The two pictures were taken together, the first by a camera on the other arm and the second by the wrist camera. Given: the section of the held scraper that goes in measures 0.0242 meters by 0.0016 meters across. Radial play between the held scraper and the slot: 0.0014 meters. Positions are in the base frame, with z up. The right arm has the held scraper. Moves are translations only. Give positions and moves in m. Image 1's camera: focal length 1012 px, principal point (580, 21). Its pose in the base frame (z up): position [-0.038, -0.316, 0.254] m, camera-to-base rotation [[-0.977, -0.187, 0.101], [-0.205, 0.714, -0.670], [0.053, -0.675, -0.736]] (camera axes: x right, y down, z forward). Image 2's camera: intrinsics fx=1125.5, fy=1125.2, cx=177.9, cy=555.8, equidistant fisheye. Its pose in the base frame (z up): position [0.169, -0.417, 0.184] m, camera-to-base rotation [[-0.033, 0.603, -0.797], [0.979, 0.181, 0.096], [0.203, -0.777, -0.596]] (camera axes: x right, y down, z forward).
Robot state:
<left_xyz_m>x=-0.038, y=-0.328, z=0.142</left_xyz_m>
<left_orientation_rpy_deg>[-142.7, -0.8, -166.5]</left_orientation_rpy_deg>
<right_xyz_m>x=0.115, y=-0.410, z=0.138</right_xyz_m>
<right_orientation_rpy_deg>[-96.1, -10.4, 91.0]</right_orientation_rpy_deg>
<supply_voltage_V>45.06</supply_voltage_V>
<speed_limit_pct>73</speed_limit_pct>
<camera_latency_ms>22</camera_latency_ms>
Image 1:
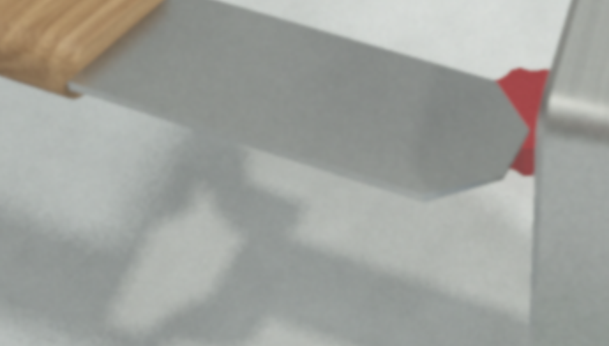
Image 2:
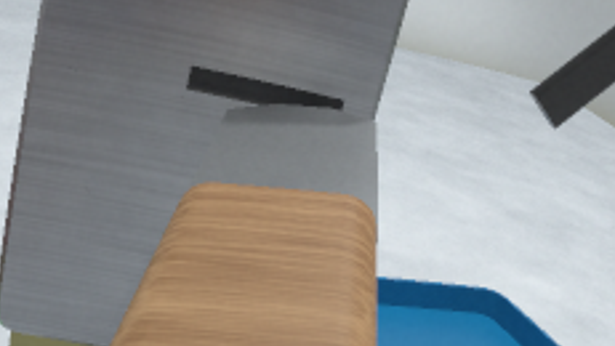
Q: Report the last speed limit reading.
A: 73%
